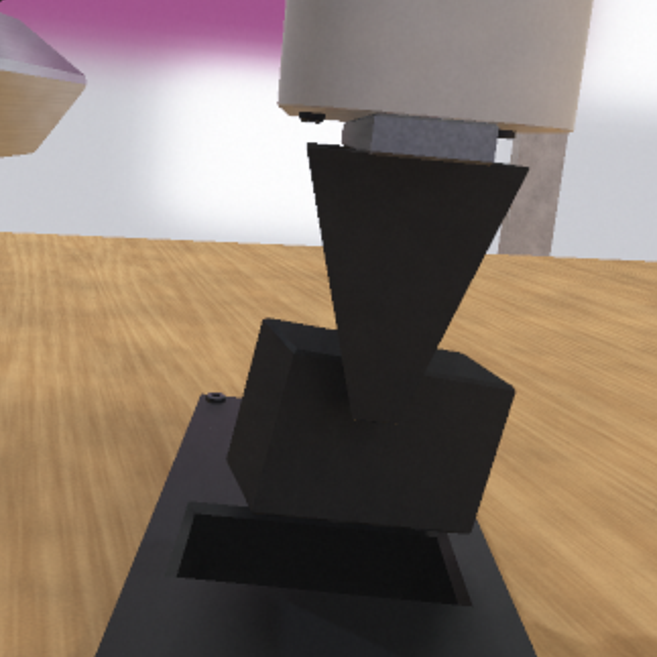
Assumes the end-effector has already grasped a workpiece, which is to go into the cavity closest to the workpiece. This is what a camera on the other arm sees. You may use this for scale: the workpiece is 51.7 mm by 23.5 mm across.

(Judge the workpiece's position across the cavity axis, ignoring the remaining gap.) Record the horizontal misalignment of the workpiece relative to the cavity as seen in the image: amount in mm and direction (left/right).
5 mm right

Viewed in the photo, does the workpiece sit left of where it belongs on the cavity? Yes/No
No

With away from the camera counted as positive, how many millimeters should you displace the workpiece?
-6 mm

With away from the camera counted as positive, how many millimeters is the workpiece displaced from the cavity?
6 mm

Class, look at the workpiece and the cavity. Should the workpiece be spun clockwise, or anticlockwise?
clockwise

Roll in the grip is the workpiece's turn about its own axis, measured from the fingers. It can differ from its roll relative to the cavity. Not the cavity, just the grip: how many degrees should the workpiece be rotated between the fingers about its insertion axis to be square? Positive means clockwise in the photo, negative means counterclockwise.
18°

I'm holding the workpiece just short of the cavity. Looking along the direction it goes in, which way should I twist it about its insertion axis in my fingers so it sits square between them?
Clockwise

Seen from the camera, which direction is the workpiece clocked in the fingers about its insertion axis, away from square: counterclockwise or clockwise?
counterclockwise

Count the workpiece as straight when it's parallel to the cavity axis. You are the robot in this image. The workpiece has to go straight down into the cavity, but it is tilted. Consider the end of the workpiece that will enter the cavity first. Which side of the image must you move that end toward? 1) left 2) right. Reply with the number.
2

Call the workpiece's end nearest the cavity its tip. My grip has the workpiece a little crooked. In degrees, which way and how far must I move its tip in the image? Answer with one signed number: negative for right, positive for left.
-9°
